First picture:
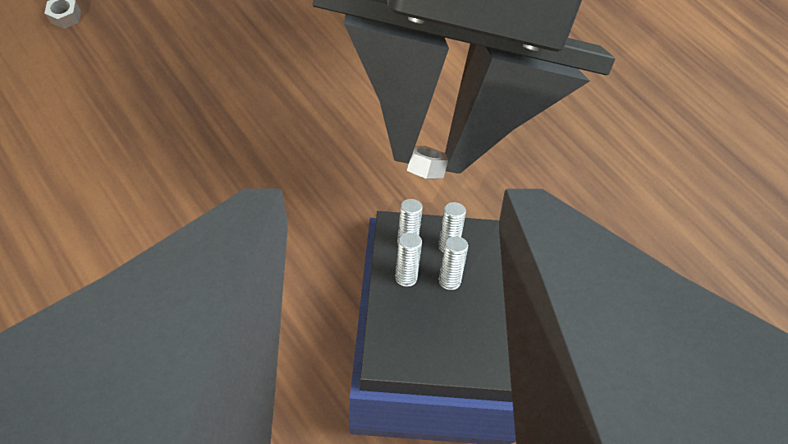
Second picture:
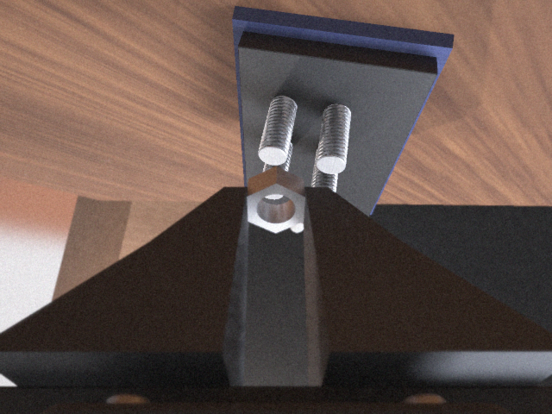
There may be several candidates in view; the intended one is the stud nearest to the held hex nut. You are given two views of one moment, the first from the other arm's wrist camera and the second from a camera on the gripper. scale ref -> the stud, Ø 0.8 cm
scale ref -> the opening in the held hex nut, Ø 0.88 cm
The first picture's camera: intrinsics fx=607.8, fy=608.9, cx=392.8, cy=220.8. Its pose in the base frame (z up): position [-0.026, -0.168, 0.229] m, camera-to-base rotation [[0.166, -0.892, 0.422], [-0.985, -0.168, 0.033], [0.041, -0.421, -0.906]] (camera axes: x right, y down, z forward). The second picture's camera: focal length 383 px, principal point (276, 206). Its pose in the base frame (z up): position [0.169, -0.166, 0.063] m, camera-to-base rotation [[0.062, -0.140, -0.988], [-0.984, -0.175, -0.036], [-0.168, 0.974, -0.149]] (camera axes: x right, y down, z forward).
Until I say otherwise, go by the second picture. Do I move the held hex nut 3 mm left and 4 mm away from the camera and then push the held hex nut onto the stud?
Not yet. Swing the held hex nut's rear end 7° left and 19° away from the camera, pivoting on its leading end. Then make that move, and slide it straight on.
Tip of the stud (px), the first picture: (411, 205)
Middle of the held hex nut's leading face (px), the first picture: (424, 171)
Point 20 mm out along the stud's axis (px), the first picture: (416, 160)
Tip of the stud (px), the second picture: (272, 156)
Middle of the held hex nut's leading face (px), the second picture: (275, 190)
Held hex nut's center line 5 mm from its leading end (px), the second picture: (275, 204)
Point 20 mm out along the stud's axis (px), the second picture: (257, 221)
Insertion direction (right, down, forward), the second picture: [0.17, -0.84, 0.51]
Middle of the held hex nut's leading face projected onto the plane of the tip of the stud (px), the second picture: (284, 149)
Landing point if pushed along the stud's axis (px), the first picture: (420, 199)
